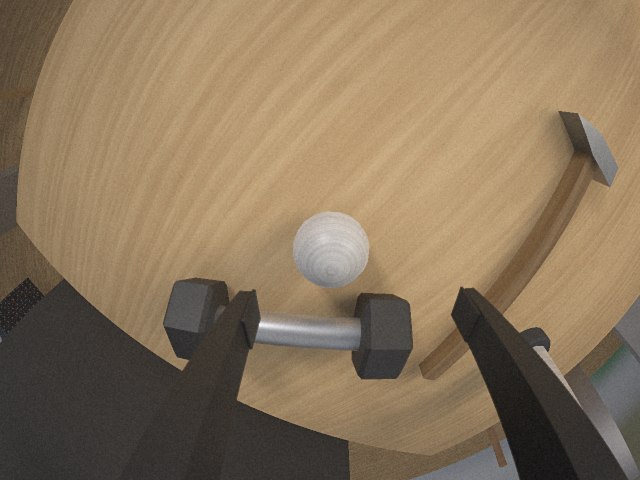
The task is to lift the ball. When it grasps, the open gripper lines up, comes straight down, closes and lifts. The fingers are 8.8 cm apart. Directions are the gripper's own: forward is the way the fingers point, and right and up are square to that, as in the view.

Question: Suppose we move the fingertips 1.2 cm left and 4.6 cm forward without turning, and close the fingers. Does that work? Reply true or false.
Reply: true

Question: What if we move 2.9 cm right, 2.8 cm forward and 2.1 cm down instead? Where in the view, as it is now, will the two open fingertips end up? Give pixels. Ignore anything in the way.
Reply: (325, 302) and (468, 296)

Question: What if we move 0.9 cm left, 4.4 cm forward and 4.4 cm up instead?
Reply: (251, 178) and (421, 180)

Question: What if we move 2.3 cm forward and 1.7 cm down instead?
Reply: (271, 301) and (431, 300)

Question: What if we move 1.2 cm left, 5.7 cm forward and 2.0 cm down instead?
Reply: (262, 270) and (396, 270)

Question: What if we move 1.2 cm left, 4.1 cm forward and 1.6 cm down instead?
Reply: (256, 279) and (403, 280)

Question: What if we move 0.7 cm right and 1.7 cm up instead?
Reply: (268, 270) and (477, 268)

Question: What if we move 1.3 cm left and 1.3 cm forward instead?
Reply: (237, 285) and (420, 285)

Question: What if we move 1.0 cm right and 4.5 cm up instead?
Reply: (270, 201) and (499, 207)
